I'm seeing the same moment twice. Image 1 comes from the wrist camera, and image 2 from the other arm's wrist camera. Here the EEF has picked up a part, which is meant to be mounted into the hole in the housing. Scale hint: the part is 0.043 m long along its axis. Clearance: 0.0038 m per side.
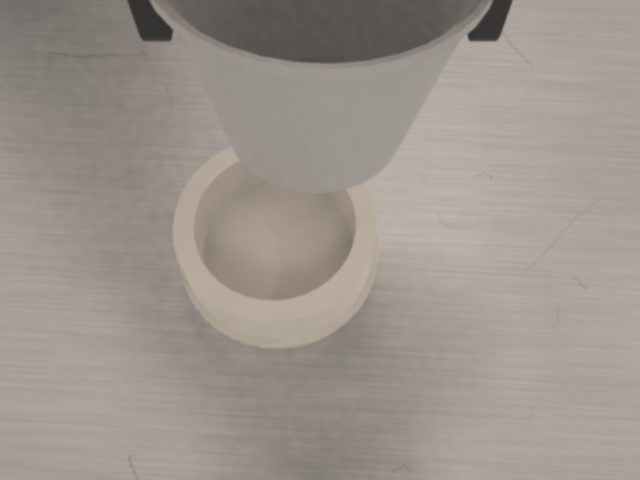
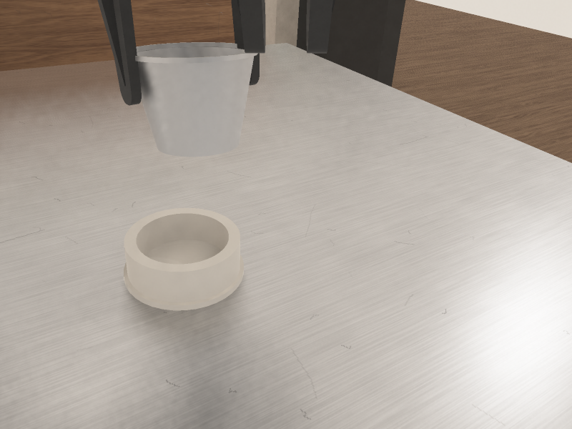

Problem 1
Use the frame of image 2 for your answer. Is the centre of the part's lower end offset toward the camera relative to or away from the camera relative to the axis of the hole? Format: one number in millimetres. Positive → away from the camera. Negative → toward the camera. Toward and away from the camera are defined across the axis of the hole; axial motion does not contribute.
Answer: 7
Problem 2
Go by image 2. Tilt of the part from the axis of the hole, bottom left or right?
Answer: Right
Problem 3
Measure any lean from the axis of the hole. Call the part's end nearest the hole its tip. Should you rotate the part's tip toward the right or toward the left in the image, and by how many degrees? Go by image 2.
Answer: Toward the left, 2°
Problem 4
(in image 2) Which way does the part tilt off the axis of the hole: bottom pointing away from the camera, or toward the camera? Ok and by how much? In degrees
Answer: Toward, 8°
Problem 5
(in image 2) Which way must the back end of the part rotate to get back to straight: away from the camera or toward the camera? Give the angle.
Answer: Toward the camera, 8°
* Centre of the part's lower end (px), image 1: (314, 121)
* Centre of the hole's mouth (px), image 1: (275, 222)
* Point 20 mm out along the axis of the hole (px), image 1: (269, 189)
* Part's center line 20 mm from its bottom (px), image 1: (317, 49)
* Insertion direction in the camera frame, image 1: [0.00, 0.40, 0.92]
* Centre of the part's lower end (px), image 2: (198, 144)
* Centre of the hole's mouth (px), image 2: (183, 236)
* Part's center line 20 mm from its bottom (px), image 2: (195, 101)
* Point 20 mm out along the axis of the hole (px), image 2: (181, 202)
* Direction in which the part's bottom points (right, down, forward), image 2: [0.00, 0.91, 0.41]
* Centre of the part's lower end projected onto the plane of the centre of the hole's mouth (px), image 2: (201, 228)
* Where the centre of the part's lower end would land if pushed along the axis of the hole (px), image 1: (316, 215)
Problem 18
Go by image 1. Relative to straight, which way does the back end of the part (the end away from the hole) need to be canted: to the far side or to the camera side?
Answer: Camera side
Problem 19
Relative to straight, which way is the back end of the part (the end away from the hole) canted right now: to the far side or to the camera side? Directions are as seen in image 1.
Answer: Far side
